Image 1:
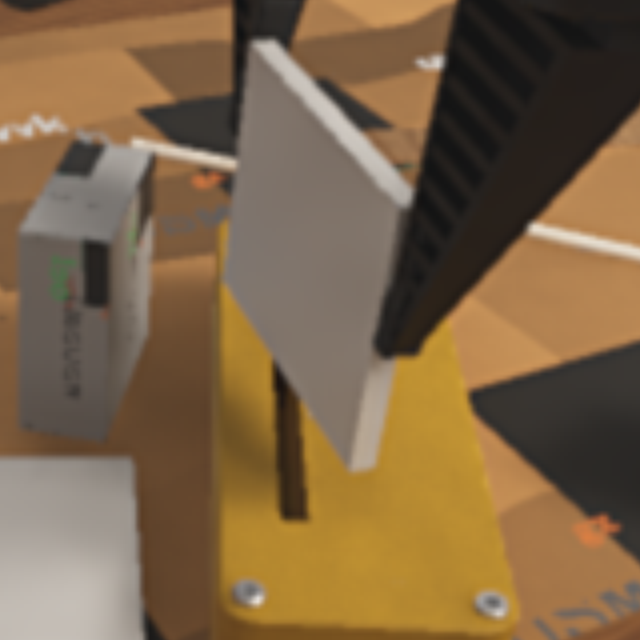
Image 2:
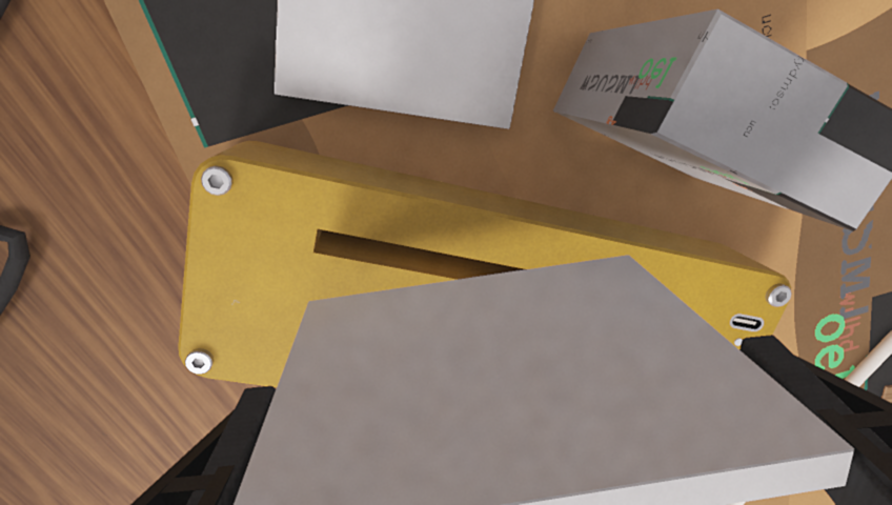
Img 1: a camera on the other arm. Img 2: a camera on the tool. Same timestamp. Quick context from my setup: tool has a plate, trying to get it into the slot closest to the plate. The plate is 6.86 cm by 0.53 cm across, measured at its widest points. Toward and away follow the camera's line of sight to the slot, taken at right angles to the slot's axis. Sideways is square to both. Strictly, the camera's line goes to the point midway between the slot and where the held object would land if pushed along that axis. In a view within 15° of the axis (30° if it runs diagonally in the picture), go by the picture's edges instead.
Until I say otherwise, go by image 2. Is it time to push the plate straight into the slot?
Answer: Not yet. Twist the plate 20.8° clockwise, as seen from its tail end. Then guide it straight in.
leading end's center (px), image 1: x=291, y=367
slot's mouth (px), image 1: x=287, y=414
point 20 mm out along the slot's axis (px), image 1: x=296, y=336
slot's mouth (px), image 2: x=462, y=268
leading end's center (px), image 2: x=471, y=288
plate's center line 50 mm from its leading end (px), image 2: x=525, y=462
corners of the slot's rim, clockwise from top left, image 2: x=317, y=228, x=599, y=283, x=591, y=304, x=313, y=252
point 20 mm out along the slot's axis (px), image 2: x=477, y=305
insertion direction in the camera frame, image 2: [-0.11, -0.35, 0.93]
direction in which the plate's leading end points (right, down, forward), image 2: [-0.08, -0.37, 0.92]
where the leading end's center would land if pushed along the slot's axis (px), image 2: x=462, y=267
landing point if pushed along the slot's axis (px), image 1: x=286, y=414
